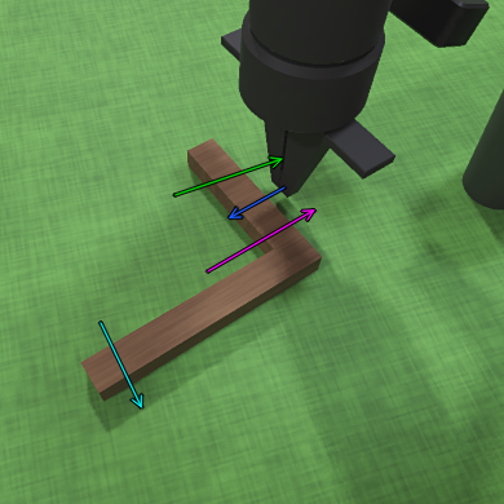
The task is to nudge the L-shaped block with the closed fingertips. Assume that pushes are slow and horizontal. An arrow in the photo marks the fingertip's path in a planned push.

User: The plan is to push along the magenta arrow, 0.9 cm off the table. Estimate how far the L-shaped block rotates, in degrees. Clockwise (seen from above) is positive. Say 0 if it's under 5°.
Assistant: 0
